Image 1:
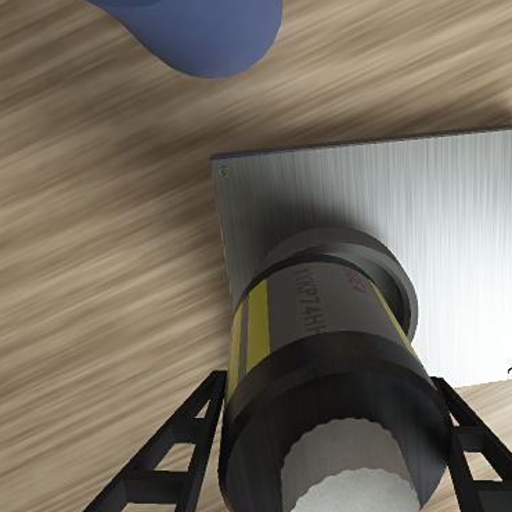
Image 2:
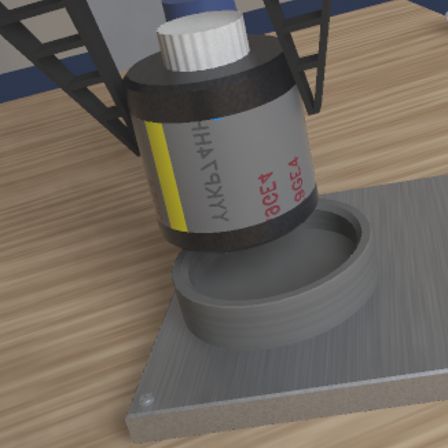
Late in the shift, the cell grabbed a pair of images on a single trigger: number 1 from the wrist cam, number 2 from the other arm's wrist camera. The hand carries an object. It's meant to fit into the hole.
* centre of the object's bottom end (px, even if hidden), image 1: [309, 322]
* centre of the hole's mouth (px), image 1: [334, 323]
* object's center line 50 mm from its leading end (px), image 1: [335, 438]
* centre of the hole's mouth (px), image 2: [271, 246]
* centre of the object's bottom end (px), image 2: [241, 214]
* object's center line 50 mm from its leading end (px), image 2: [212, 80]
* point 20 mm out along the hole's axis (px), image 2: [259, 194]
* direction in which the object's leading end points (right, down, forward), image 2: [0.14, 0.93, 0.35]
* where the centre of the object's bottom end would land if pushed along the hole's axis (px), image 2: [247, 237]
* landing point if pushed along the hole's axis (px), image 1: [307, 307]

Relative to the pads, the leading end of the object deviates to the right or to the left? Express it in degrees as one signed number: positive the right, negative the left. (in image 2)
-9

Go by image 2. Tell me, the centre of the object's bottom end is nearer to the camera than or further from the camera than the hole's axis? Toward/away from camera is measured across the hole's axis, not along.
further

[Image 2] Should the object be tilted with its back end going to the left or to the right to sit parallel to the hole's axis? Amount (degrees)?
left, 2°

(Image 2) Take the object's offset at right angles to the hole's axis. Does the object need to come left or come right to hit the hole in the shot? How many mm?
Right, 7.6 mm

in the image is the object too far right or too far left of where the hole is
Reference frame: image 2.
too far left
